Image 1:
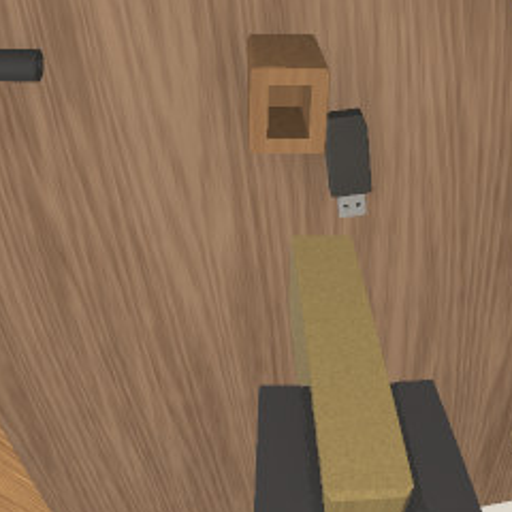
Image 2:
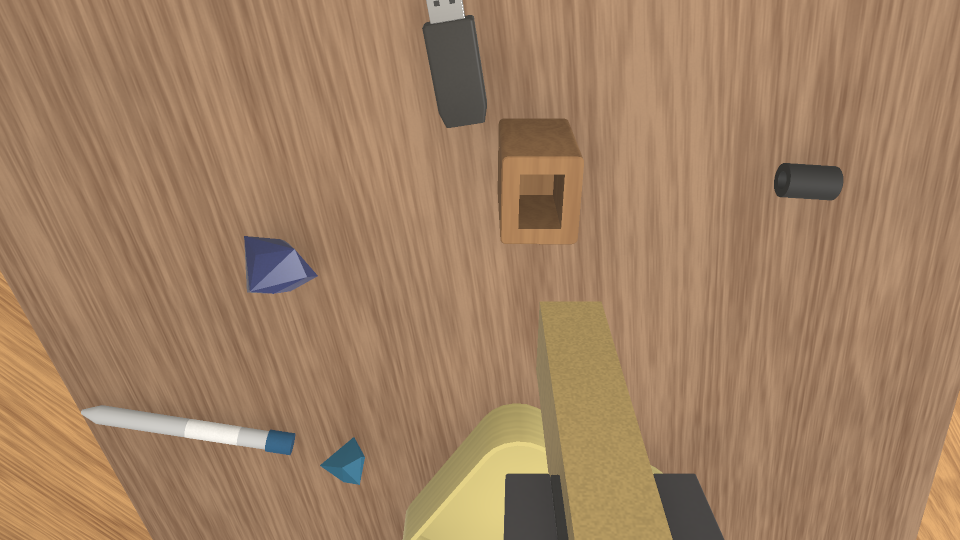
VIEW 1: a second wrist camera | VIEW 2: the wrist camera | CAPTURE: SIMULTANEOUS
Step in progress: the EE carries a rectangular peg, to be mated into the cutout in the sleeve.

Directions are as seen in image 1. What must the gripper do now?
Move the rectangular peg 0.44 cm to the near side. Then guide it straight in.
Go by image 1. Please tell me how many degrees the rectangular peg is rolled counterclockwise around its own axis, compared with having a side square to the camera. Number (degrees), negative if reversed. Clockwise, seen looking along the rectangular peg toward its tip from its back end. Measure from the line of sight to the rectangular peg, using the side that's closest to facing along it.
-12
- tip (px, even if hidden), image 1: (318,265)
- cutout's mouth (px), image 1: (289,112)
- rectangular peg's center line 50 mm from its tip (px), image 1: (347,433)
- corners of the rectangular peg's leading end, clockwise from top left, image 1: (296,236), (345,236), (338,292), (292,293)
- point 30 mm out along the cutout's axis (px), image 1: (296,151)
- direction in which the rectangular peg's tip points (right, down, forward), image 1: [0.00, -0.49, 0.87]
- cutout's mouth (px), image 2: (541,202)
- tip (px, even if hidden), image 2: (567,333)
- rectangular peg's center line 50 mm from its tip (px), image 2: (603,517)
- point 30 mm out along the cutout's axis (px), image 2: (549,243)
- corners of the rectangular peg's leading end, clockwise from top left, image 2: (543,303), (595,303), (589,362), (540,362)
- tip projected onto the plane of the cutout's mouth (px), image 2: (538,190)
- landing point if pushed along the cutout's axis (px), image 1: (291,123)
